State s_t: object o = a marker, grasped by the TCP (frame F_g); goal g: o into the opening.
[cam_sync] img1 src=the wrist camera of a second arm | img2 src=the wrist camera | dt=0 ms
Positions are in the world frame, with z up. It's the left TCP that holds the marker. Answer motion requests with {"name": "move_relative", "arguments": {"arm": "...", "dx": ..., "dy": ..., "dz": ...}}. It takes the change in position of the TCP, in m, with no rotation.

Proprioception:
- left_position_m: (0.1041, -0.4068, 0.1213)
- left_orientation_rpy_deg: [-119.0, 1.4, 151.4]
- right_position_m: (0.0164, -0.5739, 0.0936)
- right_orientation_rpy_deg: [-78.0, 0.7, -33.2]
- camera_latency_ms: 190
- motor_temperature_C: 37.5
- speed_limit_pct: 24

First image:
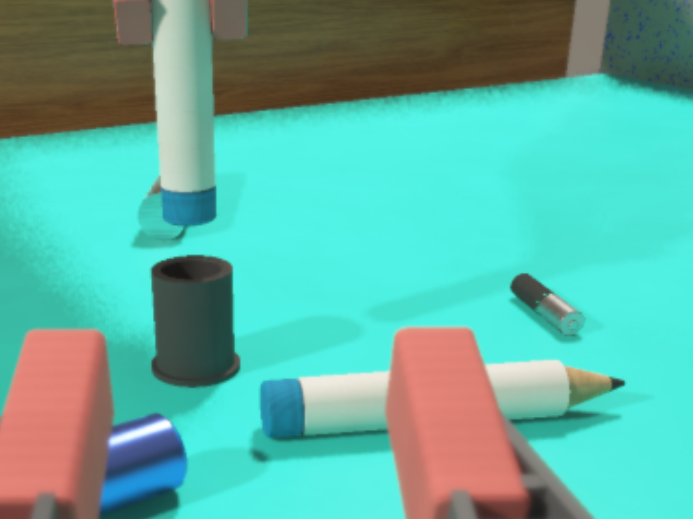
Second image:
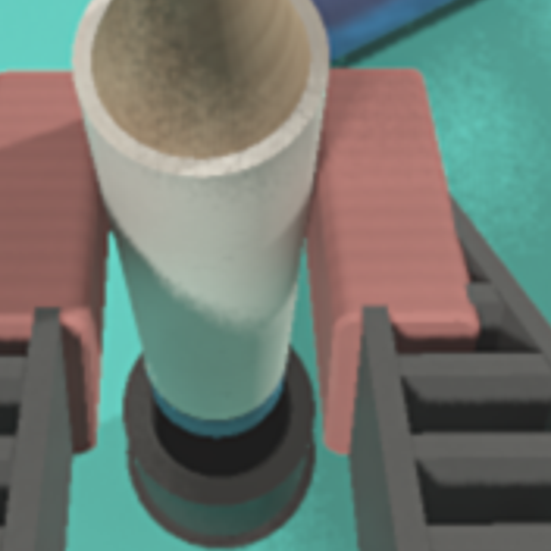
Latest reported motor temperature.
37.5 C
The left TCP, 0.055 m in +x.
{"name": "move_relative", "arguments": {"arm": "left", "dx": 0.0550, "dy": 0.0000, "dz": 0.0000}}
